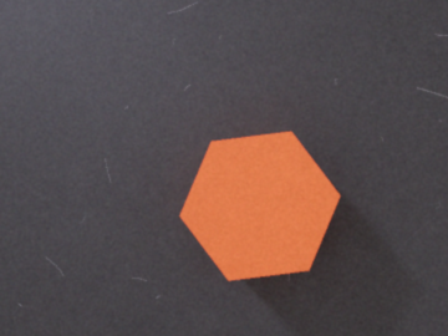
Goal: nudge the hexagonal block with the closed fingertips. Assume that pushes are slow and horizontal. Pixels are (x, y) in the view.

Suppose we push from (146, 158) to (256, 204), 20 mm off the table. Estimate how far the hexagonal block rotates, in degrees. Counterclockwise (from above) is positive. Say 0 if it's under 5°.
0
